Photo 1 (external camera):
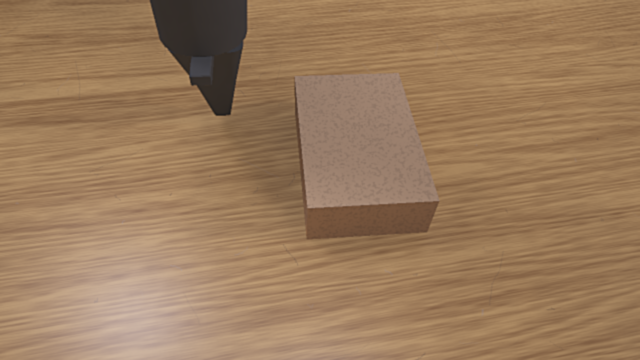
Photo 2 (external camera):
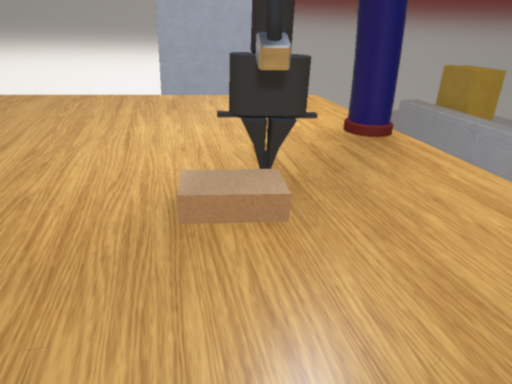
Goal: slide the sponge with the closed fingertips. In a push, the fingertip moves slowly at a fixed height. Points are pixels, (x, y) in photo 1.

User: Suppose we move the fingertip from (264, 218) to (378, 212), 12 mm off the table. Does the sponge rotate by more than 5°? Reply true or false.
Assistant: true
